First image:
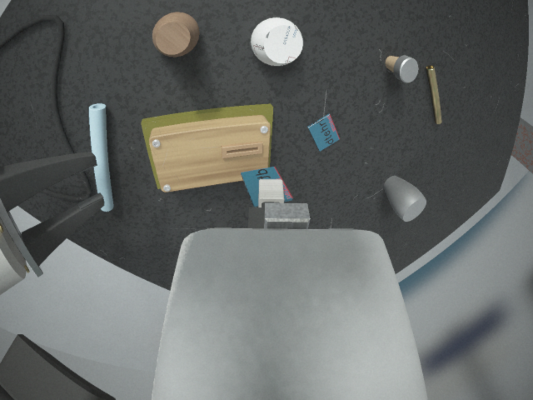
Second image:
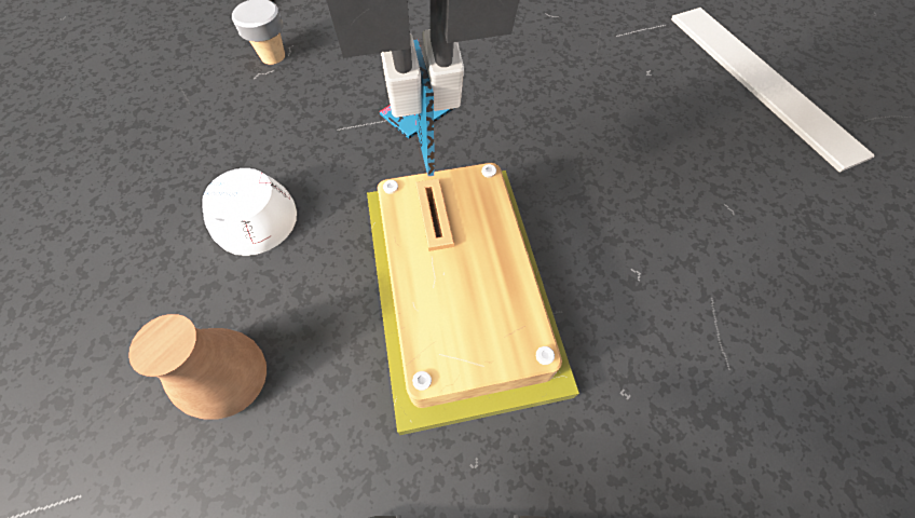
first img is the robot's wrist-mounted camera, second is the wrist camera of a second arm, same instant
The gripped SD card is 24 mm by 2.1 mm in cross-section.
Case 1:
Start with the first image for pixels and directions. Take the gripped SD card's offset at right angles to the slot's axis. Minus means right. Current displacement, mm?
-4.5 mm
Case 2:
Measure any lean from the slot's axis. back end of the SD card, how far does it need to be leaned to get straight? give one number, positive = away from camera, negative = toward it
-3.9°
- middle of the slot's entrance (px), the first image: [242, 150]
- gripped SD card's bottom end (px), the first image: [258, 170]
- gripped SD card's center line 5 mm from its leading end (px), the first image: [260, 174]
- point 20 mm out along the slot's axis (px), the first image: [248, 164]
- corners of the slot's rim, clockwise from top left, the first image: [226, 151], [258, 147], [258, 150], [227, 154]
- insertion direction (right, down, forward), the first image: [-0.28, -0.65, 0.71]
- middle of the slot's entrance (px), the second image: [433, 210]
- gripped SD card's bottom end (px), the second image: [424, 150]
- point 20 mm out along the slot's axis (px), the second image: [430, 177]
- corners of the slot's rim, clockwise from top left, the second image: [425, 186], [431, 185], [442, 236], [436, 237]
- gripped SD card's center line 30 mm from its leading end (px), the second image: [421, 70]
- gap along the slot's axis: 29.1 mm
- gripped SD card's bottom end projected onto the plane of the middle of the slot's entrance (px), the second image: [429, 202]
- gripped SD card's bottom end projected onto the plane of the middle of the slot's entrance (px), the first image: [248, 149]
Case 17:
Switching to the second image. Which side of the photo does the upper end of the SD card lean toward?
The right.
